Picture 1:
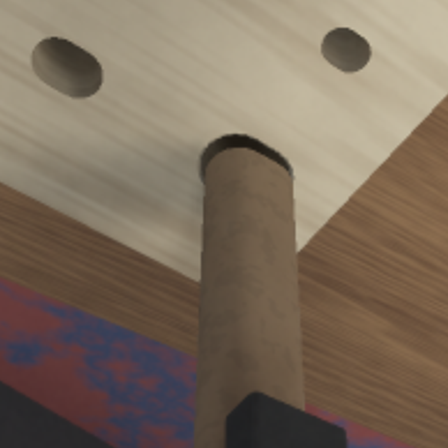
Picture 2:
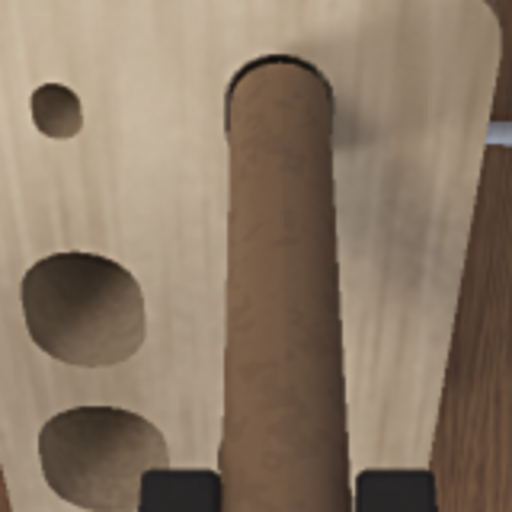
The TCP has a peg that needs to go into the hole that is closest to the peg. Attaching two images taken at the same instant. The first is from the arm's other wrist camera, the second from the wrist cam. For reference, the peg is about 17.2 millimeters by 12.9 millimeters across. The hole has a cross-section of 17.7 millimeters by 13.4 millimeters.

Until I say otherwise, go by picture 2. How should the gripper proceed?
Shift the peg 0.8 mm away from the viewer. Then slide it straight in.
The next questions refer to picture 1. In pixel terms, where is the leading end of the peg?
[249, 182]
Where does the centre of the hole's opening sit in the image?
[245, 173]
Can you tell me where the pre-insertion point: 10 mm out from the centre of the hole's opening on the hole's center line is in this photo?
[245, 206]
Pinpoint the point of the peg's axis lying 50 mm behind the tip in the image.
[250, 386]
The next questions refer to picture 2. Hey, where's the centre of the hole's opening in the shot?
[278, 116]
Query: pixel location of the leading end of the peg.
[280, 120]
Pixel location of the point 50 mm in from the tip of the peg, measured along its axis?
[284, 403]
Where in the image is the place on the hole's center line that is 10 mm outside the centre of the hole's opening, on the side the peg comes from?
[278, 164]
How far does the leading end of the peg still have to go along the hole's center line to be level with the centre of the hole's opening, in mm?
2.1 mm
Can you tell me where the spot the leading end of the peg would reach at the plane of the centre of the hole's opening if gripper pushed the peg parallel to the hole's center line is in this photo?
[280, 111]
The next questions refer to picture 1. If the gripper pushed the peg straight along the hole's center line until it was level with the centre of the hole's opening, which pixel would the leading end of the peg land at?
[249, 176]
